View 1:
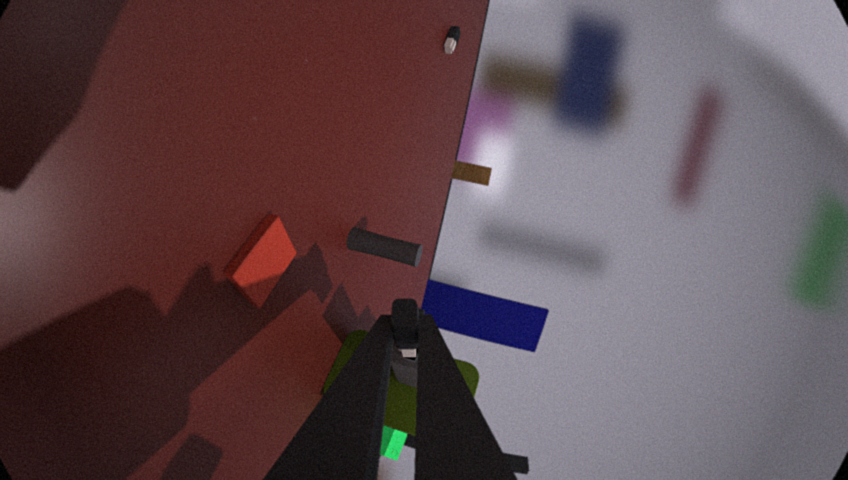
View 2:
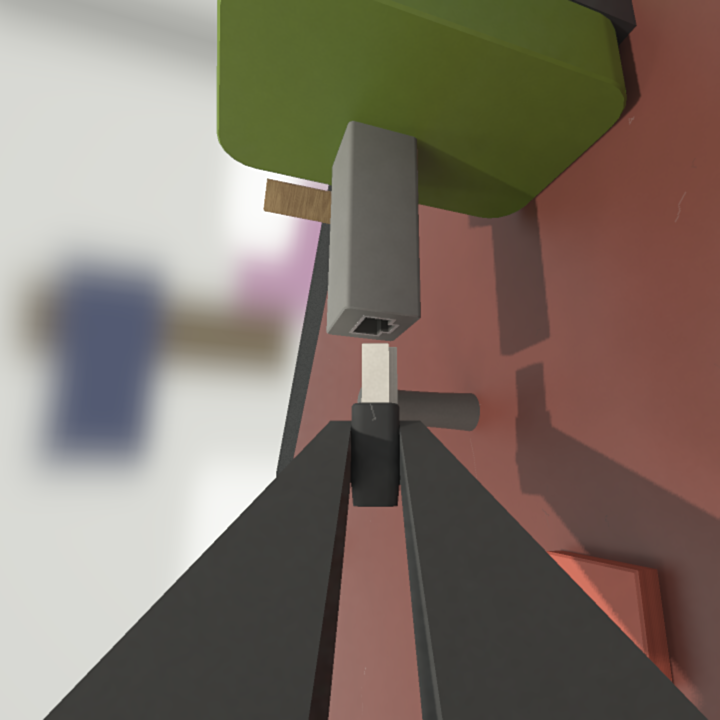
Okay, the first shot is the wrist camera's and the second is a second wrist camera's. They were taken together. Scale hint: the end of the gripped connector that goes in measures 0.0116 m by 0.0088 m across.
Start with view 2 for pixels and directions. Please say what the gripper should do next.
Tilt the gripped connector's back end 2 deg nearer to the camera, pivoting on its tip. Turn it 19 deg clockwise, as seen from its back end. Shift the gripped connector 1 mm to the left and 1 mm further from the camera. Then slide it straight in.
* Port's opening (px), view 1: (412, 348)
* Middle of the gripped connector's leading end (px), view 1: (409, 346)
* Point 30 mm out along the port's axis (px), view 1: (409, 328)
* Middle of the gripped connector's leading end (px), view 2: (375, 349)
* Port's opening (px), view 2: (371, 326)
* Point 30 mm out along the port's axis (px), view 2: (370, 439)
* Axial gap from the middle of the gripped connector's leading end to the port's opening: 7 mm
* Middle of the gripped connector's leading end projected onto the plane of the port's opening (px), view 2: (375, 325)
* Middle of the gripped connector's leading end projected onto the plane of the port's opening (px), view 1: (410, 350)
